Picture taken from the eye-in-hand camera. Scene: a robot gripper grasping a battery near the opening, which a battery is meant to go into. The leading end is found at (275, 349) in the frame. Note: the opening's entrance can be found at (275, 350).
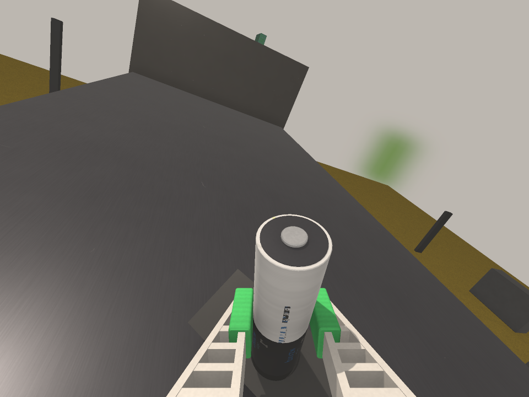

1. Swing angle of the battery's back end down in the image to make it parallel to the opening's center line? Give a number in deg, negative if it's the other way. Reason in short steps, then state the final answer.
Leading end at (275, 349)
50 mm back along its center line: (286, 281)
If it were straight, that would be at (281, 327)
The difference has a component of 47.3 px up in the image
At about 3.45 px/mm, that's 47.3 / 3.45 = 13.7 mm
Its back end leans asin(13.7 / 50) = 16° that way, so its leading end points down in the image
So: +16

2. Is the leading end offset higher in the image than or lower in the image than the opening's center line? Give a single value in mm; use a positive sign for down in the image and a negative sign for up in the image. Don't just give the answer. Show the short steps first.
Leading end at (275, 349), opening at (275, 350)
Gap along the axis ≈ 4.5 mm
Pushed straight in, it lands at (274, 350)
Its miss has a component of 0.0 px up in the image
Scale that way ≈ 2.53 px/mm
Offset = 0.0 / 2.53 = 0.0 mm
So: 0.0

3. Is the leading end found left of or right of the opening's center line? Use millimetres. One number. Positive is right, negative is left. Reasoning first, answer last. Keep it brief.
Leading end at (275, 349), opening at (275, 350)
Gap along the axis ≈ 4.5 mm
Pushed straight in, it lands at (274, 350)
Its miss has a component of 0.4 px left
Scale that way ≈ 2.19 px/mm
Offset = 0.4 / 2.19 = 0.2 mm
So: -0.2
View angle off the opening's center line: 6°
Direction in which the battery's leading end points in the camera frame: [-0.05, 0.79, 0.61]
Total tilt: 16°
